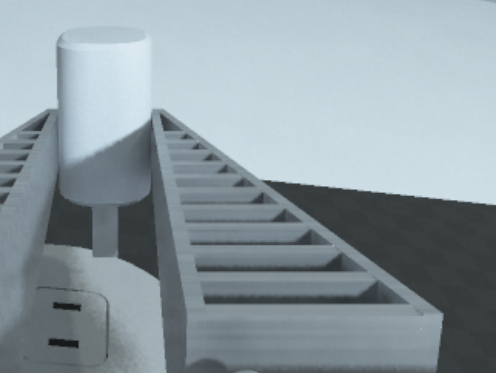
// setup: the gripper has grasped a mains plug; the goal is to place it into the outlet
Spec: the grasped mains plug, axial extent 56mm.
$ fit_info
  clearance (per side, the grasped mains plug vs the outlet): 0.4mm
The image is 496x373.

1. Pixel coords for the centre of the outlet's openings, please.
(65, 324)
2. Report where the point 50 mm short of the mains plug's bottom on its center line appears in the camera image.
(104, 58)
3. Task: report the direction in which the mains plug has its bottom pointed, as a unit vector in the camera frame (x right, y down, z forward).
[0.00, 0.97, 0.24]
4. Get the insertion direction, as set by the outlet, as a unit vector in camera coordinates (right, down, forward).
[-0.13, 0.93, 0.34]
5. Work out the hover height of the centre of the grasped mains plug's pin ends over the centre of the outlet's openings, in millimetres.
12.9 mm
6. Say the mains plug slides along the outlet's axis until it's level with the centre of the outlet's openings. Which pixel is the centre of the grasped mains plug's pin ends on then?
(100, 284)
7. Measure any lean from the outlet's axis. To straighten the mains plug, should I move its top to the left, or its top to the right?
Top to the right
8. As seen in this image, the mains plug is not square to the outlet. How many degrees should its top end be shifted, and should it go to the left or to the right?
8 degrees, to the right
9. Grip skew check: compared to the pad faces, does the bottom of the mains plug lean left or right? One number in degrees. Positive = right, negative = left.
0
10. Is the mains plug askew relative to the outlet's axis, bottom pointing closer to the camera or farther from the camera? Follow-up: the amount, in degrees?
closer, 6°
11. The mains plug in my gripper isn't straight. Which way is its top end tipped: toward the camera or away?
Away from the camera.
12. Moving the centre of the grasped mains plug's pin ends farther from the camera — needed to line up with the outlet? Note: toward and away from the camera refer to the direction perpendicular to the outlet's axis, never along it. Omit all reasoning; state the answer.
no
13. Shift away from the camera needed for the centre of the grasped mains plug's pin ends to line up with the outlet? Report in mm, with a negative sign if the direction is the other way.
-16.6
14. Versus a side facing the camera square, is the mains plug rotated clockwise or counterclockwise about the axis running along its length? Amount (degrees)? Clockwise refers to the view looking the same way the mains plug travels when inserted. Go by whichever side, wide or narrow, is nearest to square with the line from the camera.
clockwise, 2°
